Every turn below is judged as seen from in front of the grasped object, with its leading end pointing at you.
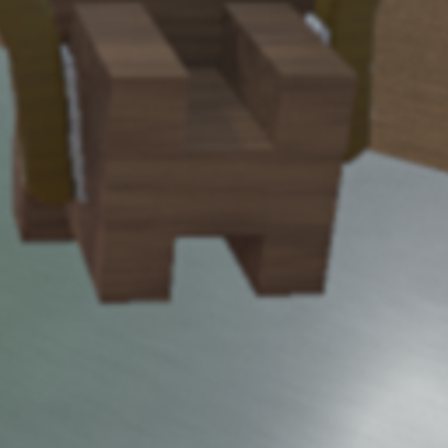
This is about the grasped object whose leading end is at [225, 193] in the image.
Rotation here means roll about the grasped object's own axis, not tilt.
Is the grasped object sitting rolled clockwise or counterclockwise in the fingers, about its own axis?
clockwise
